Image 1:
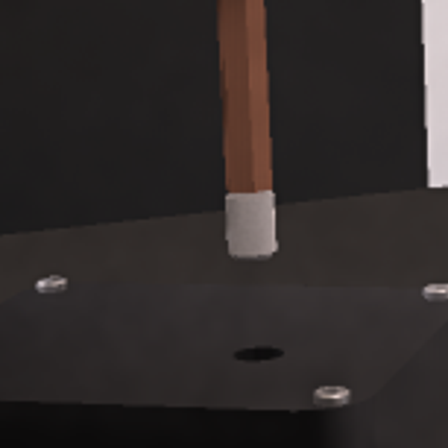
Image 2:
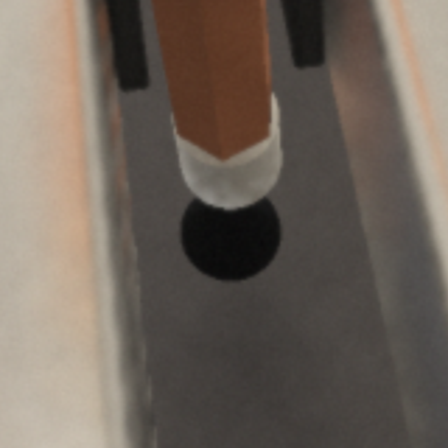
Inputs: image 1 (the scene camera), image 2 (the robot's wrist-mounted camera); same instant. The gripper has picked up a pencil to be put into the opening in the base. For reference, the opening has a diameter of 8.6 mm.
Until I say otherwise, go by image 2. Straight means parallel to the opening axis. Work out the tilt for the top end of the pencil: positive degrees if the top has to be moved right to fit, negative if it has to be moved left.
+2°
